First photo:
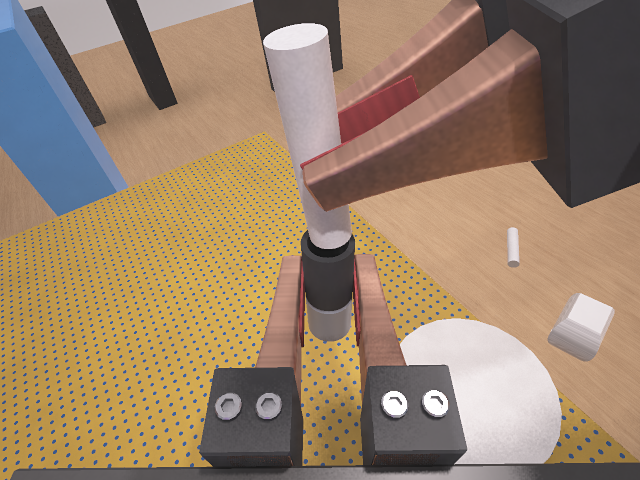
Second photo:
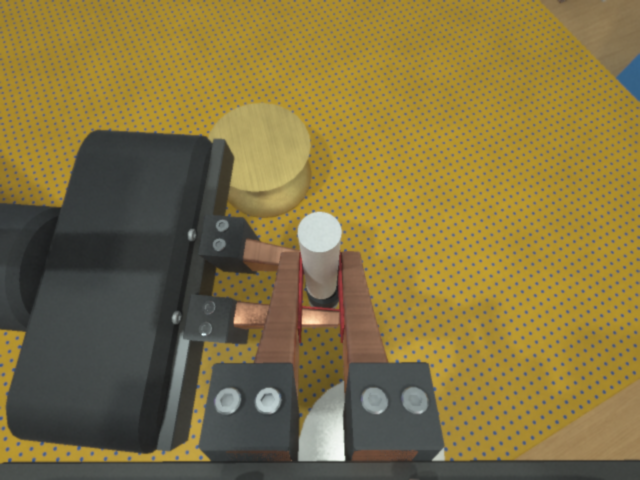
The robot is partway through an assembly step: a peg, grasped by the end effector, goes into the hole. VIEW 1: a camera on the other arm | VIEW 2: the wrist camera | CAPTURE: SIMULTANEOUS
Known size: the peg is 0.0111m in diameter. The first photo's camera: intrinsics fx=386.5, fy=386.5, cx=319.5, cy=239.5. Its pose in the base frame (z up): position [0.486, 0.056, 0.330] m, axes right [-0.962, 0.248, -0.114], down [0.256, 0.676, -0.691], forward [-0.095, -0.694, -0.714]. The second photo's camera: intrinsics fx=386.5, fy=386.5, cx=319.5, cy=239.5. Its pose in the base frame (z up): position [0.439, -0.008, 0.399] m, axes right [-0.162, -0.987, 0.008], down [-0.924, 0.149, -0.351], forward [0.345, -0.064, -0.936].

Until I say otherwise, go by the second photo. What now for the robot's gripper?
Tilt the peg's rear end 7° toward the bottom of the picture, pivoting on its tip. Shift the peg 1 mm to the right and 1 mm toward the top of the picture. Then push it straight in.
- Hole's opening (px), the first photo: x=327, y=241
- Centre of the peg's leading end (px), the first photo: x=330, y=233
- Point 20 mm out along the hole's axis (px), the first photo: x=326, y=183
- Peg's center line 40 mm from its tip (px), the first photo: x=304, y=86
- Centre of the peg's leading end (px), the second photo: x=321, y=284
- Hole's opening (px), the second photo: x=324, y=284
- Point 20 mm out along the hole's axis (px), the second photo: x=325, y=274
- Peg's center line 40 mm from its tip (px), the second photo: x=319, y=244
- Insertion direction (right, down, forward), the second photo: [0.00, 0.27, 0.96]
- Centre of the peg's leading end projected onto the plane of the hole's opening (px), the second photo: x=321, y=286
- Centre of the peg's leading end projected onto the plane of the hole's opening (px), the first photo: x=330, y=245
